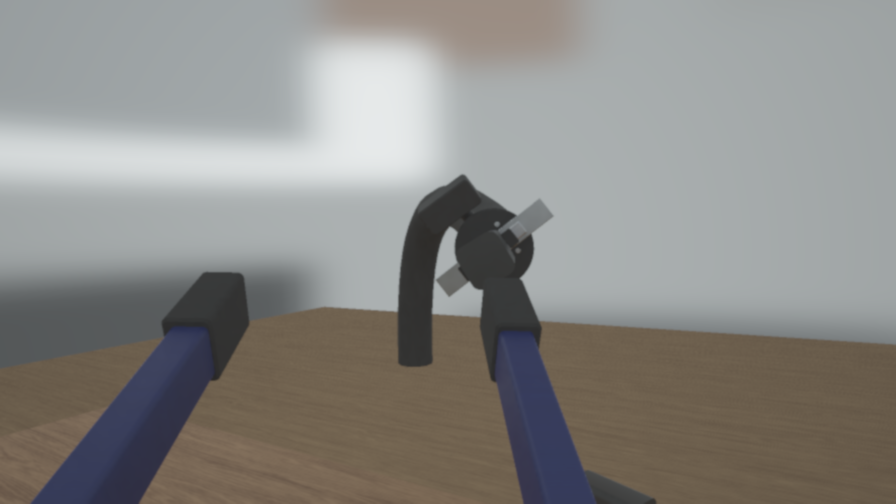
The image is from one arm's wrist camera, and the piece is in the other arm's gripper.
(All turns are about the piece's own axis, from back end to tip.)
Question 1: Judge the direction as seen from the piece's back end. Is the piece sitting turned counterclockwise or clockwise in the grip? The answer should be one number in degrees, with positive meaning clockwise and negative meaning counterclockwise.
-7
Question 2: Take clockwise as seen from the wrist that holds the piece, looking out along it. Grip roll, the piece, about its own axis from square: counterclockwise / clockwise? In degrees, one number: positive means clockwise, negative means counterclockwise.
-7
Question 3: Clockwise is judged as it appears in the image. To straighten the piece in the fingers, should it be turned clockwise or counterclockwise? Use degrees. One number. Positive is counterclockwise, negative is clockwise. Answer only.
7
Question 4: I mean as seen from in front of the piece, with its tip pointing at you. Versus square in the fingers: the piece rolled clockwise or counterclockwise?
clockwise
